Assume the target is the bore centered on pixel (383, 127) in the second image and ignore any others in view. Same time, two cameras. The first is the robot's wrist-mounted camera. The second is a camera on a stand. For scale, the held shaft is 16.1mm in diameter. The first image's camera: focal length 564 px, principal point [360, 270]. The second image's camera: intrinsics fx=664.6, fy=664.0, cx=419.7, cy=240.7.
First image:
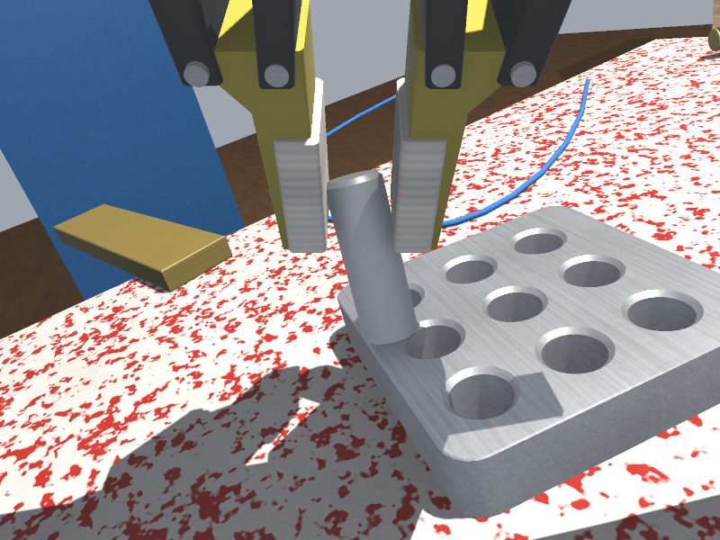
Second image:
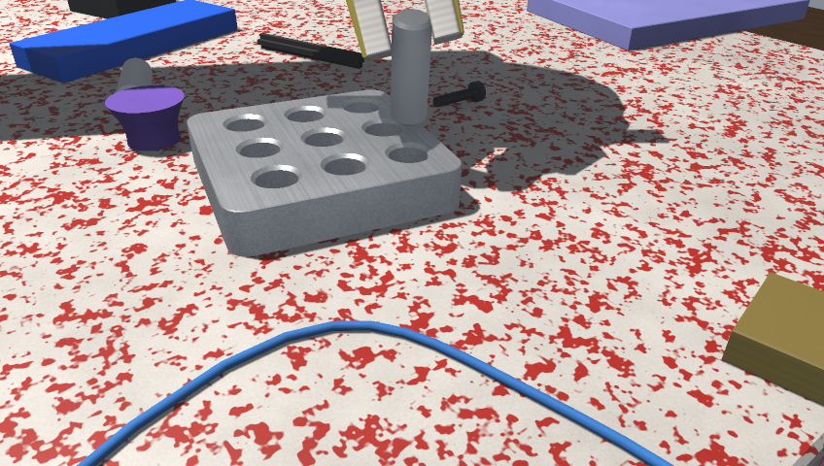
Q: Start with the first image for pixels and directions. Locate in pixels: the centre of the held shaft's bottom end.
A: [391, 336]
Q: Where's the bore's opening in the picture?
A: [432, 337]
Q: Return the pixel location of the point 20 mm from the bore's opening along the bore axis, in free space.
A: [419, 279]
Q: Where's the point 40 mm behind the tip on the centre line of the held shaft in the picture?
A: [358, 202]
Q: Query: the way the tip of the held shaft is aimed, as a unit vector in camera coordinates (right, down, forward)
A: [0.24, 0.94, 0.26]
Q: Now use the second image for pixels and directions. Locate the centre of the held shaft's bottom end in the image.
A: [408, 116]
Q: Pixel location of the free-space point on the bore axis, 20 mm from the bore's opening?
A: [383, 83]
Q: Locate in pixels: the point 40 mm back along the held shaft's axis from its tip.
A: [411, 34]
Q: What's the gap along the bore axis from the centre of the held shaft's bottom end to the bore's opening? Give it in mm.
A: 4.2 mm
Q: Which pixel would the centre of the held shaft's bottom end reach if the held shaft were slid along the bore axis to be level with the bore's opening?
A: [408, 125]
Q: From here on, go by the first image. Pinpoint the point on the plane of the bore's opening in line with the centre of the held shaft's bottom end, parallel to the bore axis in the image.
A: [394, 347]
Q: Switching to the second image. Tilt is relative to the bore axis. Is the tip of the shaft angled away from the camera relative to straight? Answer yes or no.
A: yes
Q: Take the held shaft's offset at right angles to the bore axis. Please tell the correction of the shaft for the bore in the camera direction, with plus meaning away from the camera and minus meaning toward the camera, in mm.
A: -1.9 mm
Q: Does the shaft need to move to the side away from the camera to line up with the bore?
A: No
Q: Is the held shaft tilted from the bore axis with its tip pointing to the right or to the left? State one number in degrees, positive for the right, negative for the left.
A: -1
